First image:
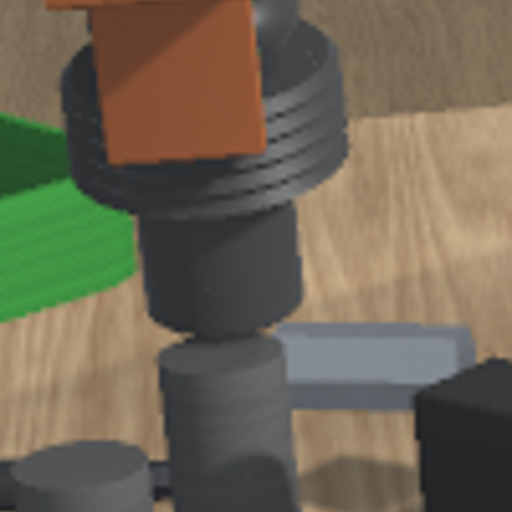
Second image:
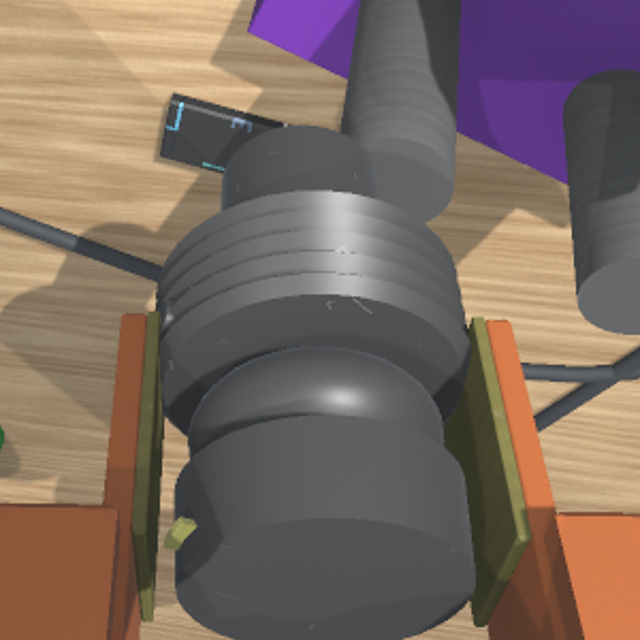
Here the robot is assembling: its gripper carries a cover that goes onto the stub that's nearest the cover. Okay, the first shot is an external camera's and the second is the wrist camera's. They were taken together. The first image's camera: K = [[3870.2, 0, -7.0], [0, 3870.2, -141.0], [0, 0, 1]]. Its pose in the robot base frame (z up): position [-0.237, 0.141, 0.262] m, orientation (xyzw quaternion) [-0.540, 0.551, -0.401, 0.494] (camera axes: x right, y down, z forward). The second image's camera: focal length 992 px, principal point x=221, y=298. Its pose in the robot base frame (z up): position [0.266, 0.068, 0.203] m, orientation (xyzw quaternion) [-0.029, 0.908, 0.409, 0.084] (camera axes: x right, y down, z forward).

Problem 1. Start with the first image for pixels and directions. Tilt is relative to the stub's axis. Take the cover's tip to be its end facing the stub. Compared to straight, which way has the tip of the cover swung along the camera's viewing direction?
Away from the camera

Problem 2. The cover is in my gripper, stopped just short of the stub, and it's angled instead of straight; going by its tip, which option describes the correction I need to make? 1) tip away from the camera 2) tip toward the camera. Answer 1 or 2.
2

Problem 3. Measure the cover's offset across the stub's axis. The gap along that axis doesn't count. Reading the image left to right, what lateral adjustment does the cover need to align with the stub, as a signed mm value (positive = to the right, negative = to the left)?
-1.4 mm

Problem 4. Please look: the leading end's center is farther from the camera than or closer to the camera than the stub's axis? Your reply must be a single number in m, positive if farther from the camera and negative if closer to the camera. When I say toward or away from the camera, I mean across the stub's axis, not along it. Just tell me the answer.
+0.0132

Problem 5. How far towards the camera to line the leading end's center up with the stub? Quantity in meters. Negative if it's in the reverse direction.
+0.0132

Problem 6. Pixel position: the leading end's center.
x=225, y=300

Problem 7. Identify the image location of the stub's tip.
x=220, y=352

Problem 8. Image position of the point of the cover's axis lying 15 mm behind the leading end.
x=214, y=203

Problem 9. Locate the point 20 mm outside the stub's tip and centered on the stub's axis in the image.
x=205, y=210

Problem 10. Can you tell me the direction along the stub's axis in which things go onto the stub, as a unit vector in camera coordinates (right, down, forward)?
[0.11, 0.98, 0.19]

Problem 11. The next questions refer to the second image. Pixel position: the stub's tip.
x=392, y=185

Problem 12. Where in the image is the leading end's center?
x=298, y=184

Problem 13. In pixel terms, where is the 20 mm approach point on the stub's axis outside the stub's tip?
x=382, y=287

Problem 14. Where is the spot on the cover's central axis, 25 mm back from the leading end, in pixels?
x=306, y=318

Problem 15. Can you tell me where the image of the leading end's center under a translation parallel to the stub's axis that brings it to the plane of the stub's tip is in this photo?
x=301, y=171

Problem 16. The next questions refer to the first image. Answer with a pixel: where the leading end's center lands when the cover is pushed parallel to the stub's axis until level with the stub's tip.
x=227, y=321
